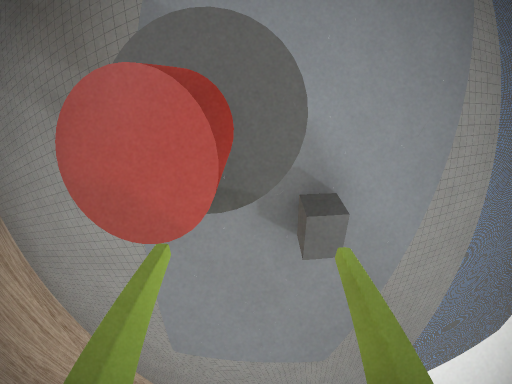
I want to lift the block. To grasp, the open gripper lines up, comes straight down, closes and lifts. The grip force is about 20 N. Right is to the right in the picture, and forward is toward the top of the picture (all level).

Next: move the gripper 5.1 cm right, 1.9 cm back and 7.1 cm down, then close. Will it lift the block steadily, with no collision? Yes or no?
Yes

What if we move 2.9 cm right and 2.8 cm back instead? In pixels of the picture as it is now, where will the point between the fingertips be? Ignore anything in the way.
[304, 288]

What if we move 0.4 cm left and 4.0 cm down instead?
[248, 211]

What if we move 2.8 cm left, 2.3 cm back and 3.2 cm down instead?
[211, 245]

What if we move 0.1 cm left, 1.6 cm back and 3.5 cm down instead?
[252, 235]
